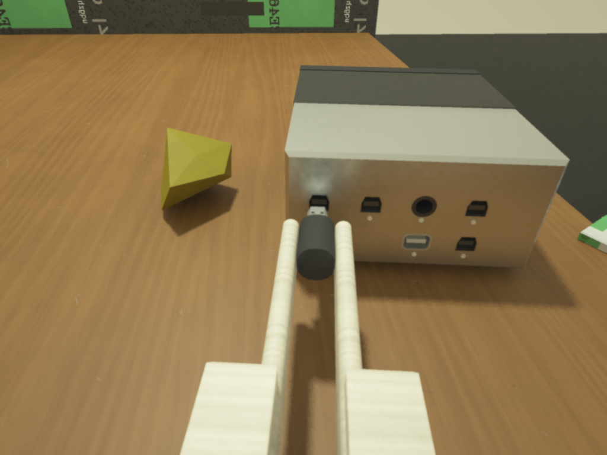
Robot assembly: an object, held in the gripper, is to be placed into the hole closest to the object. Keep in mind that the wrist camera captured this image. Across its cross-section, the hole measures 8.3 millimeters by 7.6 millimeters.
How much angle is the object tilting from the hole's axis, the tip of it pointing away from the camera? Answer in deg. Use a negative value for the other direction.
8
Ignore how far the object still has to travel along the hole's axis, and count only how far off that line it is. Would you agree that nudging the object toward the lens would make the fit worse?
No
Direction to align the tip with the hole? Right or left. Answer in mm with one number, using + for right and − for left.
1
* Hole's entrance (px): [319, 202]
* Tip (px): [317, 214]
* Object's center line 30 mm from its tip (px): [316, 253]
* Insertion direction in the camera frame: [0.05, -0.57, 0.82]
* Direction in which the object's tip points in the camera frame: [0.04, -0.46, 0.89]
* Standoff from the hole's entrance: 7 mm
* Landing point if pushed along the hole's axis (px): [317, 205]
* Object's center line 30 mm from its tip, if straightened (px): [315, 262]
